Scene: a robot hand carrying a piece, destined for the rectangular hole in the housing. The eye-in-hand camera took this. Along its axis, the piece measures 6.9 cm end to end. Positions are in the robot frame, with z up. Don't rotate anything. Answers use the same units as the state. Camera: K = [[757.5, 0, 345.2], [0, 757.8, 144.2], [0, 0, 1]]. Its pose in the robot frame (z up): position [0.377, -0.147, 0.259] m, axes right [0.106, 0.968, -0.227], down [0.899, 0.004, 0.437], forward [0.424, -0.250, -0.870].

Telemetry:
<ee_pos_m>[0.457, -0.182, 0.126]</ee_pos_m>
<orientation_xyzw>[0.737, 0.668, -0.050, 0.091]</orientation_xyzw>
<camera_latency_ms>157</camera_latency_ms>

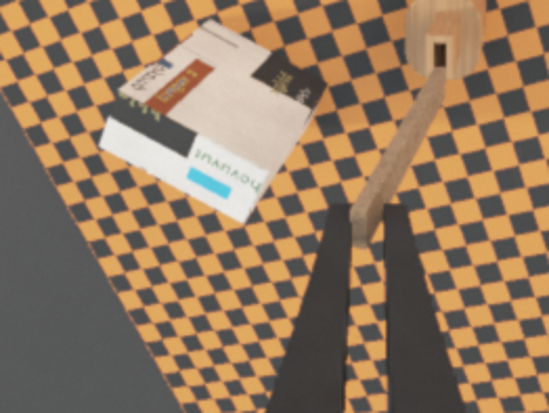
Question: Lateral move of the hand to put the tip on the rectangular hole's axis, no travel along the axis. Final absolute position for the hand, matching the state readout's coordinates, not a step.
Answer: [0.457, -0.184, 0.126]
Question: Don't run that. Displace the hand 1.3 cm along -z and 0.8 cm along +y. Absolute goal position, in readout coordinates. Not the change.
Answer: [0.457, -0.174, 0.113]
